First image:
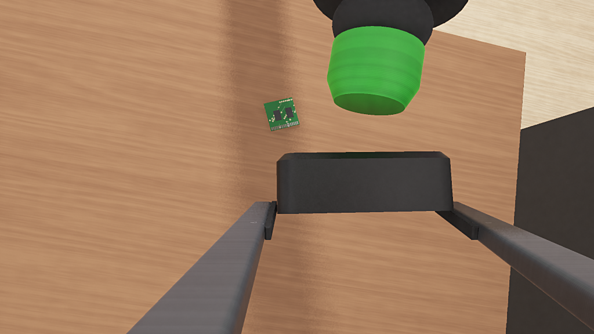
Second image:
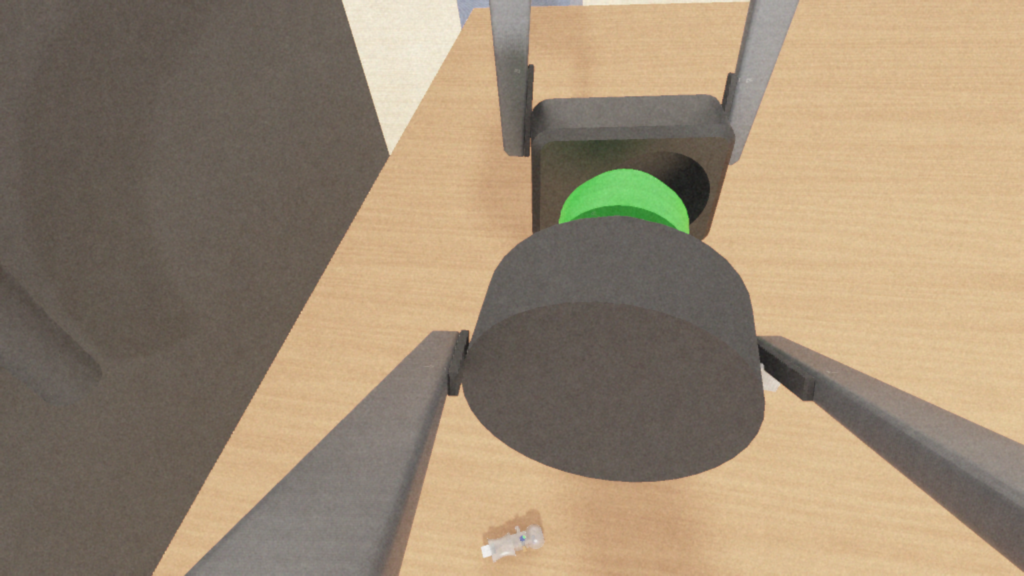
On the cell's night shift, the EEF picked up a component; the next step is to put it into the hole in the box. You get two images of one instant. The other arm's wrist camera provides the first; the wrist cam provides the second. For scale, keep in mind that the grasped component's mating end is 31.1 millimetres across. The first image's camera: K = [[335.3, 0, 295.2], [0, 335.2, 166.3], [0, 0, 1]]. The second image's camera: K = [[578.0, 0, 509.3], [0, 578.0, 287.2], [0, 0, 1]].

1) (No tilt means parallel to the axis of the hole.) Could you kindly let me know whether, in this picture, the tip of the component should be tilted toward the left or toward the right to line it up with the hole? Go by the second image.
The tip should be tilted toward the left.

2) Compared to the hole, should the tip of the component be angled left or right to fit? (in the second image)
Left.

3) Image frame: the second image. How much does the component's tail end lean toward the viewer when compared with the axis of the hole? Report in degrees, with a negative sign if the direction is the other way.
6

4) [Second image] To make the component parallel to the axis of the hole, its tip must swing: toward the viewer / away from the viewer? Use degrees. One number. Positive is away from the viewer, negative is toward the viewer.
-6

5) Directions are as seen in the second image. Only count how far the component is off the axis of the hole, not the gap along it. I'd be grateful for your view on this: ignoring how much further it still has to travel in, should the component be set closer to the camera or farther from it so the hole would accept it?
farther

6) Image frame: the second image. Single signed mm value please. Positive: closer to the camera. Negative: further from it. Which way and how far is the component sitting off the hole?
14

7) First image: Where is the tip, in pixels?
(368,105)

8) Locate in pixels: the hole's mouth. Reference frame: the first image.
(331,160)

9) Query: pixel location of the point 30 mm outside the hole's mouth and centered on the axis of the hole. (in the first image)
(329,81)

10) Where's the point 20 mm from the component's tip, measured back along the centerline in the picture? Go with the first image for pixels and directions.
(377,49)

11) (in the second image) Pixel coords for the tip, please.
(624,209)

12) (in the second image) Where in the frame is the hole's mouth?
(652,199)

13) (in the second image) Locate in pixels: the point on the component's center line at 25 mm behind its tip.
(617,275)

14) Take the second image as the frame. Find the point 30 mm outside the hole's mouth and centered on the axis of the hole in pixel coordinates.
(671,272)

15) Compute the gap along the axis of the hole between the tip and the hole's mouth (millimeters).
18

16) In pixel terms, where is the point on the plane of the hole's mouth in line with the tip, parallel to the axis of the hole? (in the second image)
(616,169)

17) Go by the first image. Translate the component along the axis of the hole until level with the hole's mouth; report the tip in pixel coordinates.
(370,156)

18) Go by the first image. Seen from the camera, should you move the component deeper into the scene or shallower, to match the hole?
Deeper

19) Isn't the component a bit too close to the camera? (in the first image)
Yes
